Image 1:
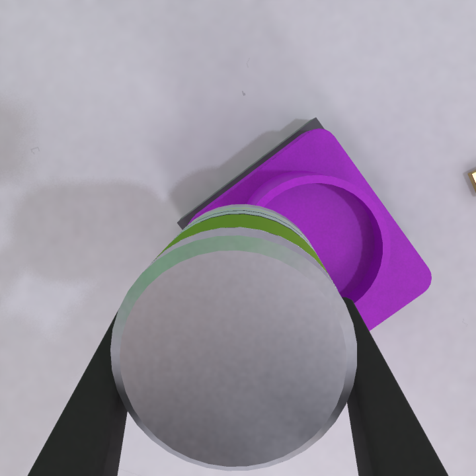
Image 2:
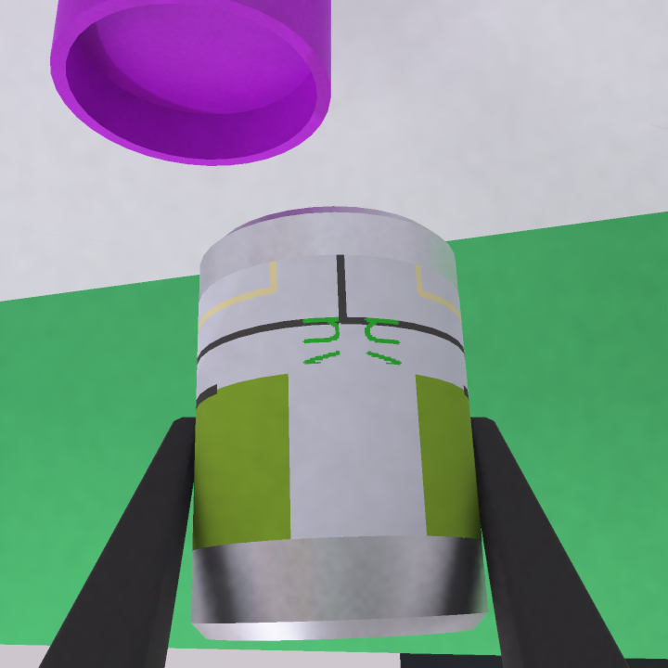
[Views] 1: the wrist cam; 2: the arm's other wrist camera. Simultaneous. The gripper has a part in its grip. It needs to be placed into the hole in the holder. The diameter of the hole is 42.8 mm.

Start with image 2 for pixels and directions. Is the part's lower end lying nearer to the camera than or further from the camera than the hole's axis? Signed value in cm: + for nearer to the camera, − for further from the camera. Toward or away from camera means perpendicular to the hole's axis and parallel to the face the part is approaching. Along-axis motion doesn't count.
0.45
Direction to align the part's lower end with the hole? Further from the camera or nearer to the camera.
further
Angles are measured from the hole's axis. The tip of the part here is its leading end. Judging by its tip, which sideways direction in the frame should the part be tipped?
Right
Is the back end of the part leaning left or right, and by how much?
Right, 2°
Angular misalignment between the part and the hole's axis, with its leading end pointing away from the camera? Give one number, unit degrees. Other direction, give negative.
0
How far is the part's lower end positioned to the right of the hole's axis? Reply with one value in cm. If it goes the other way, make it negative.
2.30
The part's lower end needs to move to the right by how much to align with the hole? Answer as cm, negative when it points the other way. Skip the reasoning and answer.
-2.30
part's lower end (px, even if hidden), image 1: [241, 280]
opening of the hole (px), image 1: [315, 250]
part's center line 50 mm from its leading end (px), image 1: [233, 351]
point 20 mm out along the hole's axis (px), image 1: [325, 263]
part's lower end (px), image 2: [327, 261]
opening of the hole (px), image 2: [194, 93]
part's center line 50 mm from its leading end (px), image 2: [339, 594]
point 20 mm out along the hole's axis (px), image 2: [187, 195]
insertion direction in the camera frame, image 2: [0.00, -0.95, 0.32]
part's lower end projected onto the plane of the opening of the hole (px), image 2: [328, 86]
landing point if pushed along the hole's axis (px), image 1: [241, 256]
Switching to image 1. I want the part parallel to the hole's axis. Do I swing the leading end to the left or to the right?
left
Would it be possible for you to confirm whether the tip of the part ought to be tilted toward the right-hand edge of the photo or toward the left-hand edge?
It ought to be tilted toward the left-hand edge.
